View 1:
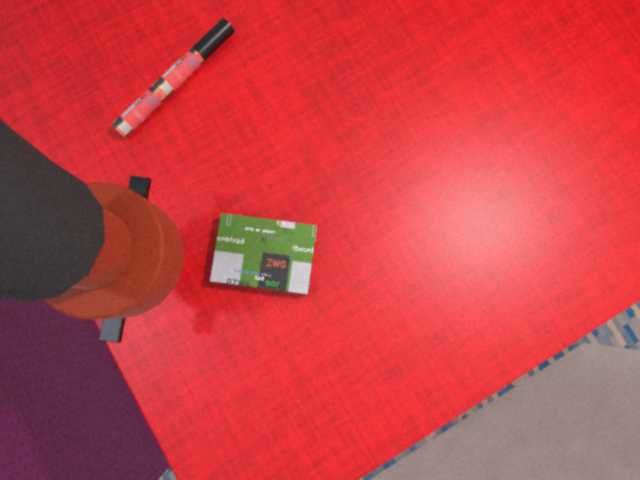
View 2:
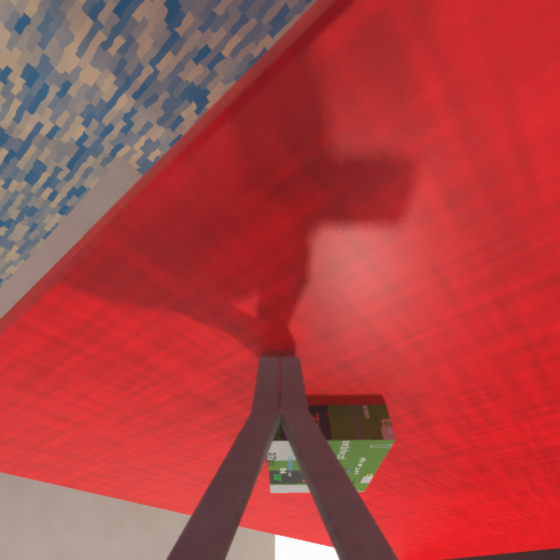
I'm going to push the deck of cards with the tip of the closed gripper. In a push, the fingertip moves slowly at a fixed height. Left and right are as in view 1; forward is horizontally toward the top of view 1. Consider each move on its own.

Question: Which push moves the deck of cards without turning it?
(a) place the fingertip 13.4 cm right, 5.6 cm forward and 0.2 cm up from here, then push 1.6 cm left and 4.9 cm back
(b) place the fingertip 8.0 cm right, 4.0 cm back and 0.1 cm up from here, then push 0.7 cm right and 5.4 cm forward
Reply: (b)

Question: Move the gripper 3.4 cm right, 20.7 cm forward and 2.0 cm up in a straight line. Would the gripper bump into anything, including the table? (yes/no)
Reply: no

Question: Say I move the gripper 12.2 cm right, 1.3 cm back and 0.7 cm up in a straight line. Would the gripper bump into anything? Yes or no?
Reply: Yes

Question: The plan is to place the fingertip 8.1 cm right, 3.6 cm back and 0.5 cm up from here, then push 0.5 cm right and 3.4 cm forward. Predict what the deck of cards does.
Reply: It slides along with almost no turn.

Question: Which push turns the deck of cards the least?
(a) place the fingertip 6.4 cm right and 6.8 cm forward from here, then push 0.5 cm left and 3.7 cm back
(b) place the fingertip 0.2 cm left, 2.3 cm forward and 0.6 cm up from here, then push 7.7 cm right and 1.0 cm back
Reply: (b)

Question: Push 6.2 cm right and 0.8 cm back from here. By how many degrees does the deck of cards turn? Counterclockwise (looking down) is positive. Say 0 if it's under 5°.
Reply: 10

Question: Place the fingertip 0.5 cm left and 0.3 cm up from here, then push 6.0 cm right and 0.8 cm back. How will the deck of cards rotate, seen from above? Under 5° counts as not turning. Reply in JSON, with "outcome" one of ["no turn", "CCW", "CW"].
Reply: {"outcome": "CCW"}

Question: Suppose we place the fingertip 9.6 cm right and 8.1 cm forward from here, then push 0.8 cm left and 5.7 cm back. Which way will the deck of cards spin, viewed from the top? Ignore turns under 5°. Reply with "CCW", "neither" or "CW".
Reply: neither

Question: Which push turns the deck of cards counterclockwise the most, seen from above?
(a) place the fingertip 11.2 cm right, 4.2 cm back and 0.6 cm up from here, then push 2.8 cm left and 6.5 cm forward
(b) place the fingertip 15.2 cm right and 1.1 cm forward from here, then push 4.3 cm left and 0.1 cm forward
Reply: (a)

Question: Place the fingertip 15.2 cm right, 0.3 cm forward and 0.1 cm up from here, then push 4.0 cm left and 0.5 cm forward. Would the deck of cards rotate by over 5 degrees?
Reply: No

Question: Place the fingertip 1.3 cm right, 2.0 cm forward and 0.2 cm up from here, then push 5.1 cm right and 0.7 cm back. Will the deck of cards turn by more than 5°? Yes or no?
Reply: No
